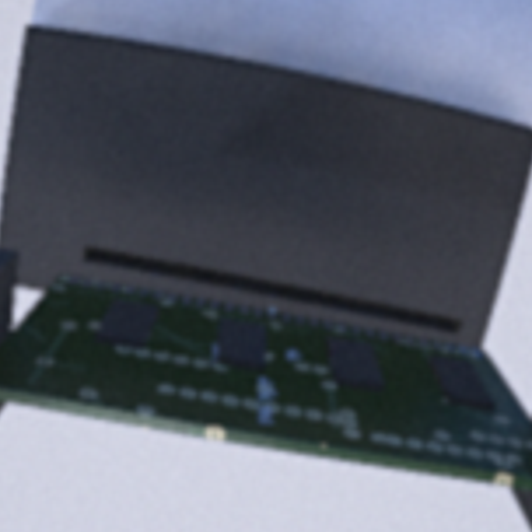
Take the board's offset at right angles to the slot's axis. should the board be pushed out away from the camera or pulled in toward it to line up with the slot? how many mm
pushed out away from the camera, 1.3 mm
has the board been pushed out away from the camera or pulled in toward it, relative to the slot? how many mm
pulled in toward the camera, 1.3 mm
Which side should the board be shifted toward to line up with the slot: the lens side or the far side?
the far side
